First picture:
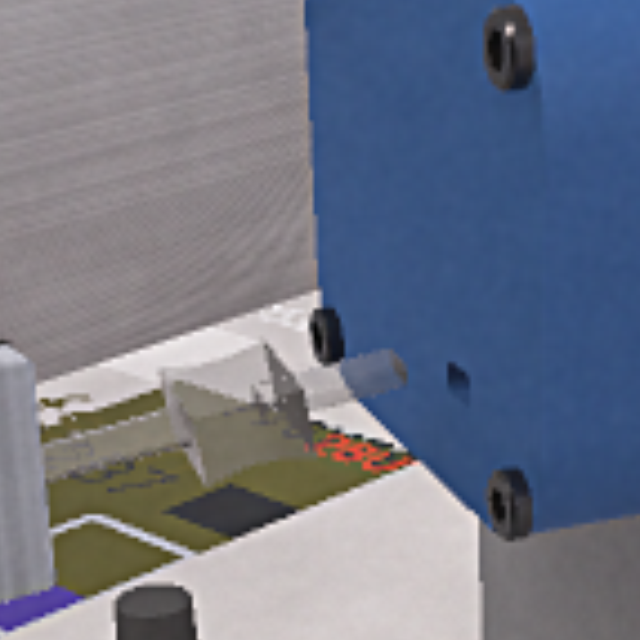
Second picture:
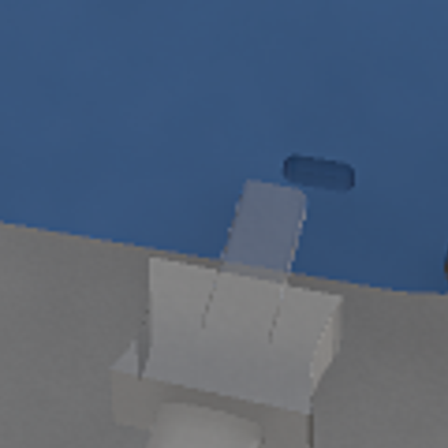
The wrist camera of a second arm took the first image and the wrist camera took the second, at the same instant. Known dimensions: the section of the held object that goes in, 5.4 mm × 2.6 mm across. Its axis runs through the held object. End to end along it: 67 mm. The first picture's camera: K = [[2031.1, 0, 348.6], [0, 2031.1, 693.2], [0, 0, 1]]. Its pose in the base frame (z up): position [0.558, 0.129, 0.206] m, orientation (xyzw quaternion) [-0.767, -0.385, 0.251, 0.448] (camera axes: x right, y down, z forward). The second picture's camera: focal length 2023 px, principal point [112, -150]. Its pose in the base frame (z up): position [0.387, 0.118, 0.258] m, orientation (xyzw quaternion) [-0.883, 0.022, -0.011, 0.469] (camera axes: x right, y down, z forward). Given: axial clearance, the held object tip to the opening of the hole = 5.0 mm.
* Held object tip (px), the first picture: [399, 366]
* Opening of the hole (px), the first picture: [458, 383]
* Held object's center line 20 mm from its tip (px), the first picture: [201, 420]
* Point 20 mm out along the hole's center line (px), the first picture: [260, 414]
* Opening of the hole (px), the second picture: [318, 173]
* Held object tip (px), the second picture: [275, 194]
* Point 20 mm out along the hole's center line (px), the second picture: [279, 348]
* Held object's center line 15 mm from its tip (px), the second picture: [233, 343]
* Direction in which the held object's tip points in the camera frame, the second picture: [0.28, -0.64, 0.71]
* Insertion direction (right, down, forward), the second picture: [0.24, -0.54, 0.81]
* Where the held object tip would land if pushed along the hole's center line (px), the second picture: [285, 154]
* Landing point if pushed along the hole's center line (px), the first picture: [447, 359]

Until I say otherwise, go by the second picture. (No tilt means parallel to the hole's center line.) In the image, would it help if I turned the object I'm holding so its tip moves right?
No

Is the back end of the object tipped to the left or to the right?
left

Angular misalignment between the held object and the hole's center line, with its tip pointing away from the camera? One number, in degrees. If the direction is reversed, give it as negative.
-8

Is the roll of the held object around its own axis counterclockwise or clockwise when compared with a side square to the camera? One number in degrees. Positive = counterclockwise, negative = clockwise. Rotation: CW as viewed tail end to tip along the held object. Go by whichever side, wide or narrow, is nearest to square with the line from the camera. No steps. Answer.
9

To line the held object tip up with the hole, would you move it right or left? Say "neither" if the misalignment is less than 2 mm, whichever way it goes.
Right

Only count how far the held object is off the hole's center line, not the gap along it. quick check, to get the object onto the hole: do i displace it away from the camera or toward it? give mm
away from the camera, 1.2 mm

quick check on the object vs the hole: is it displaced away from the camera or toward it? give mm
toward the camera, 1.2 mm
